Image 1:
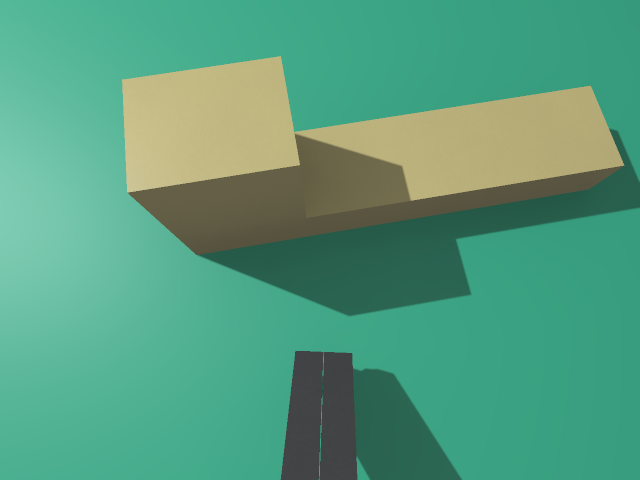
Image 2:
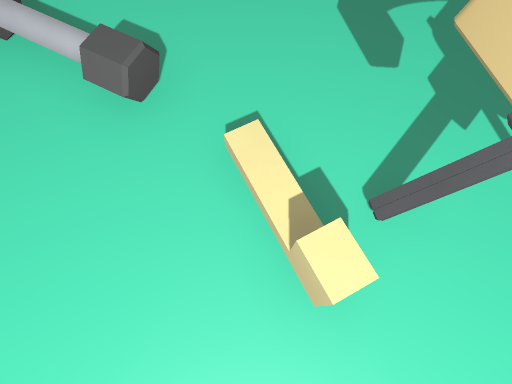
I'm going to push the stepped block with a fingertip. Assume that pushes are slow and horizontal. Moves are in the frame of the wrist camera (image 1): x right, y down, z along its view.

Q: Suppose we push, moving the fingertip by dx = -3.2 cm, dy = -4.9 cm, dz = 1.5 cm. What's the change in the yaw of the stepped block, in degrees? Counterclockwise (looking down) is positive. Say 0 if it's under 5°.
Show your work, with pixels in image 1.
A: The push goes from (323, 360) to (223, 192).
In image 1, it goes mostly up.
The center of mass is at (342, 167). Projected to the push's height, it's at (340, 179).
The push's line passes left of the center of mass.
Pushing up, left of the center of mass, turns it clockwise.
Answer: -16

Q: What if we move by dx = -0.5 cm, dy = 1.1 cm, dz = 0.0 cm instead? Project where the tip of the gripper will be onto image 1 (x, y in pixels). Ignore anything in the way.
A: (307, 399)

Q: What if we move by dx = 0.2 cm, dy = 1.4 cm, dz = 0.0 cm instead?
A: (329, 410)
